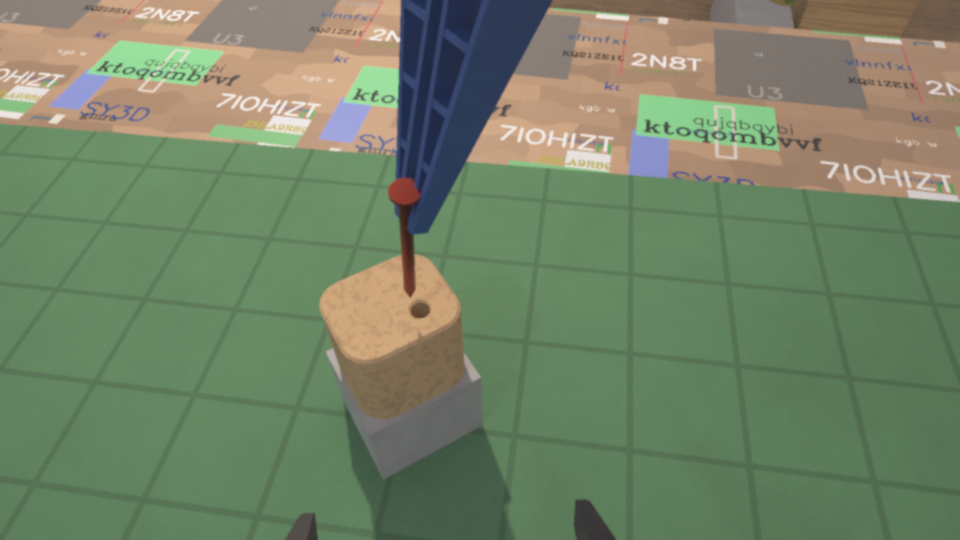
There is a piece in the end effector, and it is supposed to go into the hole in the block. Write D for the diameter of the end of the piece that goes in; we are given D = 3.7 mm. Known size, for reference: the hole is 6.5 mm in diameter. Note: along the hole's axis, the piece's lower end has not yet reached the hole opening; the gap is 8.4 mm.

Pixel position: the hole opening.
x=420, y=309
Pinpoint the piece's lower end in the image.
x=410, y=297
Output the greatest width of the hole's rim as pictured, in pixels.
20
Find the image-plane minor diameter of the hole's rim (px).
16
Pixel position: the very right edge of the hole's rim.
x=430, y=307
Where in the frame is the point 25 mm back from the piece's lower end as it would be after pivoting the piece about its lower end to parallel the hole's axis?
x=401, y=242
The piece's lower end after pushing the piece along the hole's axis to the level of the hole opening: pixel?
x=412, y=313
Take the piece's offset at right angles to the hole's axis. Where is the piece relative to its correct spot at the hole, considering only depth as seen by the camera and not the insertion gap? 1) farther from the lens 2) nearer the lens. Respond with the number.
2
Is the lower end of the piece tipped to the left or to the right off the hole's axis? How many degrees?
3.2° left
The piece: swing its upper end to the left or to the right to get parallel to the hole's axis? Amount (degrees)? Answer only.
3.2° left
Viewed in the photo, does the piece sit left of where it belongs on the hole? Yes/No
Yes
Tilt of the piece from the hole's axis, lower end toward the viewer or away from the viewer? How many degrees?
9.6° away
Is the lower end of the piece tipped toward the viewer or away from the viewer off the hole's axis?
Away
